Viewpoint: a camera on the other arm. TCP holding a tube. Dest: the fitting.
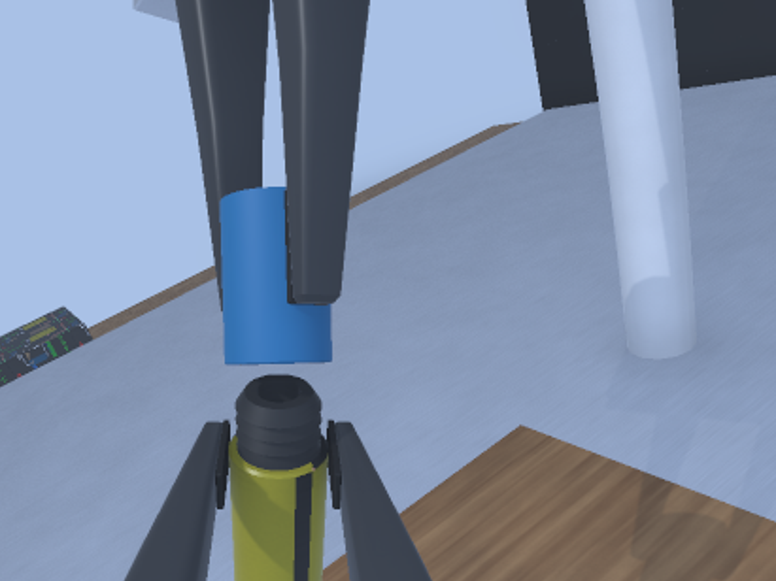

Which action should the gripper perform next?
Swing the tube's tail end 28.6° to the near side, pivoting on its leading end. Then guide it straight on.

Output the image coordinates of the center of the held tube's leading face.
(278, 363)

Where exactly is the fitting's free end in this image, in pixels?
(278, 390)

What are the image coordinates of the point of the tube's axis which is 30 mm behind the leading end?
(274, 207)

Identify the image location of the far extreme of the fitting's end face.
(278, 374)

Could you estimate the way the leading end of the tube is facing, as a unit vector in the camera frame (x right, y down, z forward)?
[0.03, 1.00, 0.02]

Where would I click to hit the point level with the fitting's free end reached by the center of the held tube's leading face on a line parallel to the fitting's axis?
(278, 390)

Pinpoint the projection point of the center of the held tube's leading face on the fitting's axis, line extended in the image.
(278, 363)
